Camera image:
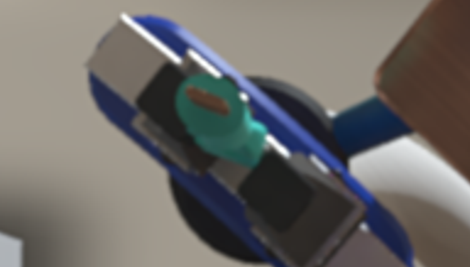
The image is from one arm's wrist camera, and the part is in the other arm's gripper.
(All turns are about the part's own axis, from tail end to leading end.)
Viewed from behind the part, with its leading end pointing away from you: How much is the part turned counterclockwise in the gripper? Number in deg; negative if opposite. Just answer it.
-20
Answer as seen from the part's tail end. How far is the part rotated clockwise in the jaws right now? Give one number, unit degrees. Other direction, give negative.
20
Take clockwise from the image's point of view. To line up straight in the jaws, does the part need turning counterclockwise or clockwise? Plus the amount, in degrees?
clockwise, 20°
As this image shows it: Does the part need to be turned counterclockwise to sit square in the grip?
no
